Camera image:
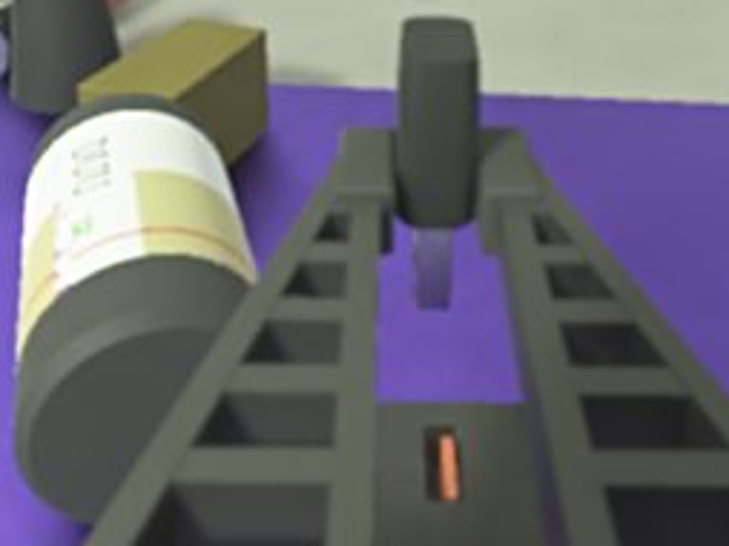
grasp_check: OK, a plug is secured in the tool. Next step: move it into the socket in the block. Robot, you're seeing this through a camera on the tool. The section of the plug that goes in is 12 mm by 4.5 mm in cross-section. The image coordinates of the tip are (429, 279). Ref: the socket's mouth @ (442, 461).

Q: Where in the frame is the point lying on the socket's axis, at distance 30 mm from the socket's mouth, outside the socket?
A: (450, 274)

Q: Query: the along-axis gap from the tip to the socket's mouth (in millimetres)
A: 28.5

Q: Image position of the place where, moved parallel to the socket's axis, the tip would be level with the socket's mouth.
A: (424, 456)

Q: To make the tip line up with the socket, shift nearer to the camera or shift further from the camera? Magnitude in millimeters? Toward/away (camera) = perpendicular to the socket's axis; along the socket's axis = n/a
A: 0.7 mm nearer

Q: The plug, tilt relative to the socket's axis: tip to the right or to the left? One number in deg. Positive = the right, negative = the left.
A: 0

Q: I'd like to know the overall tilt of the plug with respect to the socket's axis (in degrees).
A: 0
